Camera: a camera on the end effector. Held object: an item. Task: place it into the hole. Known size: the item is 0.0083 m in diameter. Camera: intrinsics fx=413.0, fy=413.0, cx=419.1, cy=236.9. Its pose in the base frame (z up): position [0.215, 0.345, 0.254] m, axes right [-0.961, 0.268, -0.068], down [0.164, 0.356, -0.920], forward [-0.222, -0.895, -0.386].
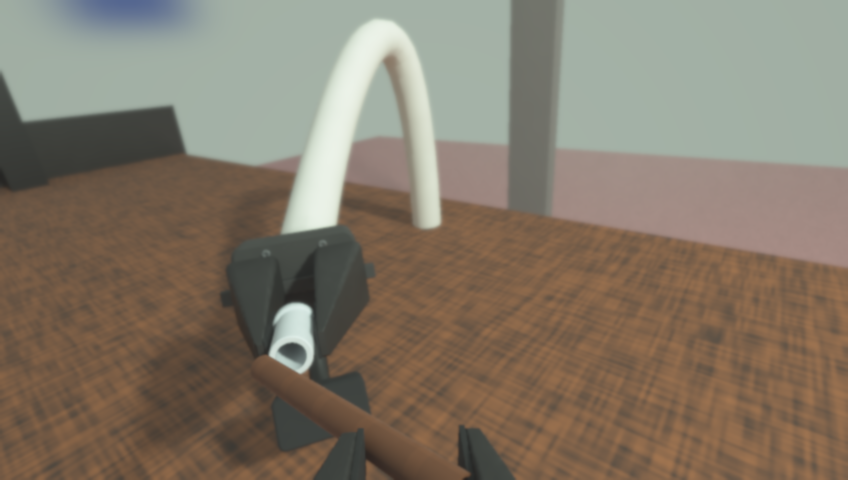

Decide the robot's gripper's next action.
Tilt the item's rear end 29 degrees to the left and 10 degrees away from the viewer, pivoting on its tip. Shift the item 8.4 mm to the right. Then guide it straight in.
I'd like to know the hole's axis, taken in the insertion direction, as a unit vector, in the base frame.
[0.00, -0.97, -0.23]
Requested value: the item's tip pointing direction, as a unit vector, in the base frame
[0.51, -0.84, -0.17]
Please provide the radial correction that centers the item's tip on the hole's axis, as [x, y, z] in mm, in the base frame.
[-7.7, 0.8, -3.3]
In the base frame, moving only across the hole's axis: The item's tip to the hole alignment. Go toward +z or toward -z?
-z
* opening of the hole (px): (291, 356)
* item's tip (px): (262, 367)
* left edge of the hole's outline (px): (275, 355)
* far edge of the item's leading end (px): (261, 380)
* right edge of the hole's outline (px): (306, 358)
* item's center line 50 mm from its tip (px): (353, 426)
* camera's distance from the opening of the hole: 16.1 cm
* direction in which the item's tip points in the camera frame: [-0.70, -0.06, 0.71]
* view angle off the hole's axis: 23 degrees
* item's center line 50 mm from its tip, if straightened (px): (234, 472)
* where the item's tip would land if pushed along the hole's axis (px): (267, 352)
